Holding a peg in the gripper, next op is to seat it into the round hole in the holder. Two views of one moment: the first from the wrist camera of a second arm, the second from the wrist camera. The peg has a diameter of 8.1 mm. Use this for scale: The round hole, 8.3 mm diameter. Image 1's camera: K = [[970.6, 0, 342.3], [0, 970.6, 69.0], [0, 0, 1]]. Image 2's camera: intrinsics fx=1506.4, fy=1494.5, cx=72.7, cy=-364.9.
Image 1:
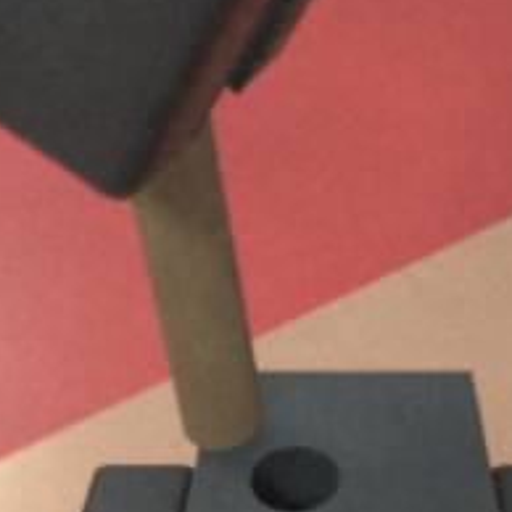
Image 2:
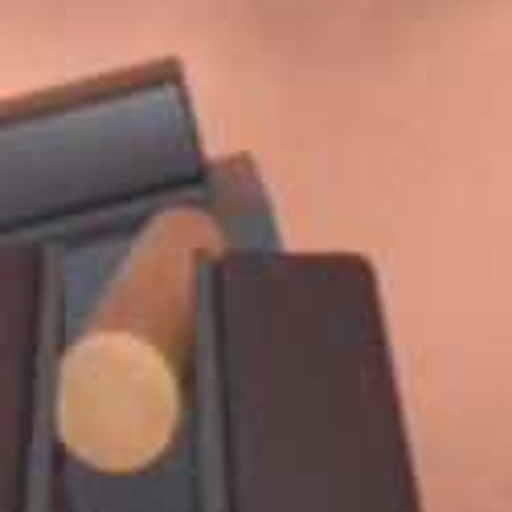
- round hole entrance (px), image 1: [295, 478]
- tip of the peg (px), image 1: [223, 418]
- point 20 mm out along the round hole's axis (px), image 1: [291, 292]
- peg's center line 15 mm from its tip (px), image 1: [199, 296]
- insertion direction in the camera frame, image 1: [0.00, 0.94, 0.34]
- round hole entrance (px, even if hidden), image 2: [135, 343]
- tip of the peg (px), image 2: [183, 251]
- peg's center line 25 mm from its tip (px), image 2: [155, 310]
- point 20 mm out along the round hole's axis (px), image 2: [136, 422]
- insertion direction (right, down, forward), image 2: [0.04, 0.14, 0.99]
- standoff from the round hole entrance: 1.3 mm
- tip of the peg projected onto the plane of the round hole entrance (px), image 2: [182, 247]
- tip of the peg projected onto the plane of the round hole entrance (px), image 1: [224, 428]
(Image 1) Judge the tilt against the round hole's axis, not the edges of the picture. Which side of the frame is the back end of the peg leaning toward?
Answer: Left
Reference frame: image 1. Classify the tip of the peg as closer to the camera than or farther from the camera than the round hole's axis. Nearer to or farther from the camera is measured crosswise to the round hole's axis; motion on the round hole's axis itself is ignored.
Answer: farther
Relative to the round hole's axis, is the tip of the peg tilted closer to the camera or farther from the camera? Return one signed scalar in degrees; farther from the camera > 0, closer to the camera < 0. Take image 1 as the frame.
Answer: 5
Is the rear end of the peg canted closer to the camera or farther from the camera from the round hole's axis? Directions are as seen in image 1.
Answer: closer
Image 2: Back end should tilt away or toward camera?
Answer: away
